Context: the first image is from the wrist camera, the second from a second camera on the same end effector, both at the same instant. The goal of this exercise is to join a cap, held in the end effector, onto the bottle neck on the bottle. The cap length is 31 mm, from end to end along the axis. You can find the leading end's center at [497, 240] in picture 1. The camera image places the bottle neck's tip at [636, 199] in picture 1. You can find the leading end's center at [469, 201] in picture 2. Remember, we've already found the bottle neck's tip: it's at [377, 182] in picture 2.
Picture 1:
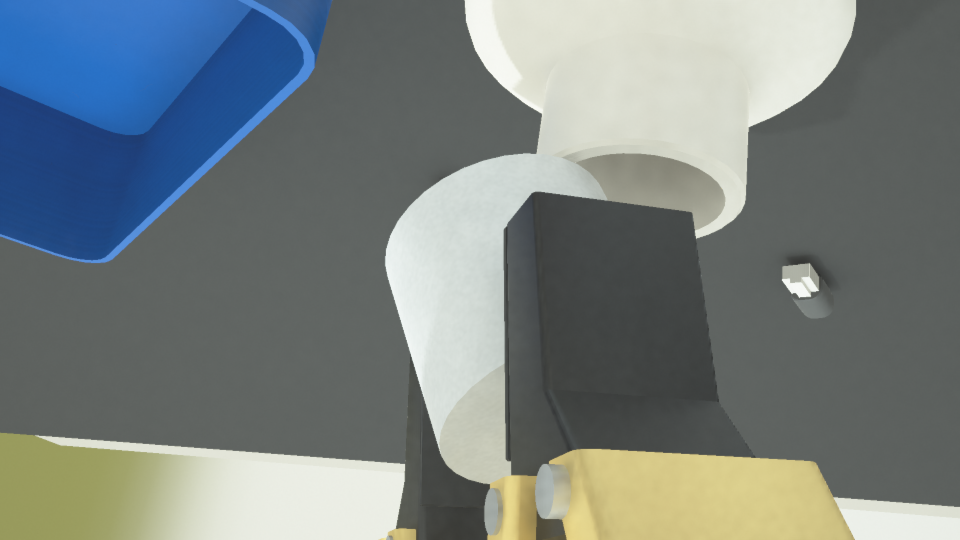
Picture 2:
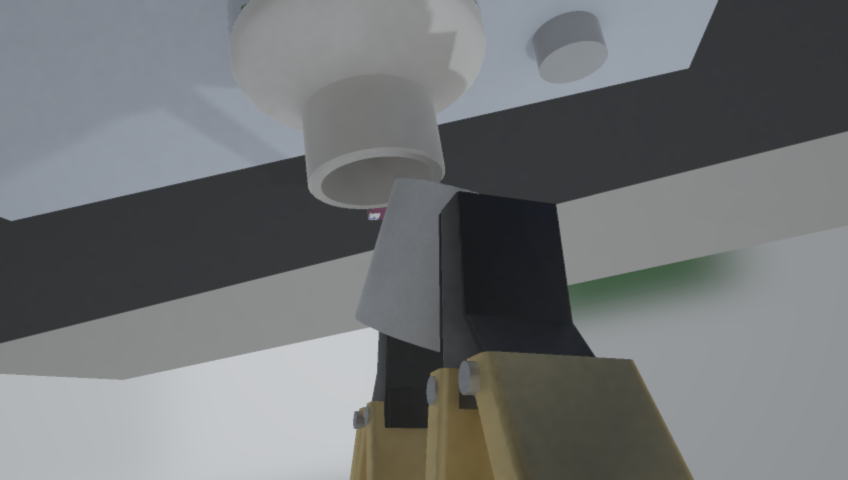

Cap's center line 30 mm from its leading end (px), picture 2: [431, 332]
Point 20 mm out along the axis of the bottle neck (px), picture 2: [388, 266]
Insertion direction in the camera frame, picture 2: [-0.15, -0.94, 0.32]
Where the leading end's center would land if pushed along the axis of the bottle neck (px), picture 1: [505, 190]
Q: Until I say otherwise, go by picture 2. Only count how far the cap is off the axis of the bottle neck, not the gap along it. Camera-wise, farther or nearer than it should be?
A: Nearer
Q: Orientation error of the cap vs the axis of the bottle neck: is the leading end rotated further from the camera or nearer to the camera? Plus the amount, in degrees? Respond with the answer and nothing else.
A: Nearer, 16°
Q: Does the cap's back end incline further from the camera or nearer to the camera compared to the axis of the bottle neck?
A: Further
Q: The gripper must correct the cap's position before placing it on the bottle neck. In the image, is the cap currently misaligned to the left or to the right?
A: To the right
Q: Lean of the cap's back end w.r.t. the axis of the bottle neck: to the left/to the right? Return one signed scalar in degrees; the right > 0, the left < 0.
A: -25
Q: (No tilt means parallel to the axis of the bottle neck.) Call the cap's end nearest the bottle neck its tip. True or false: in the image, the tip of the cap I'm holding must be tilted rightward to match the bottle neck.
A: False
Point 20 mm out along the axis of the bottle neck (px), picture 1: [625, 323]
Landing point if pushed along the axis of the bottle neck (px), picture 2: [463, 166]
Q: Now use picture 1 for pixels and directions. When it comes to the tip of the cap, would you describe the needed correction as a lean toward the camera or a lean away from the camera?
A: Toward
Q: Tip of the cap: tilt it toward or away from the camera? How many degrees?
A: Toward, 17°
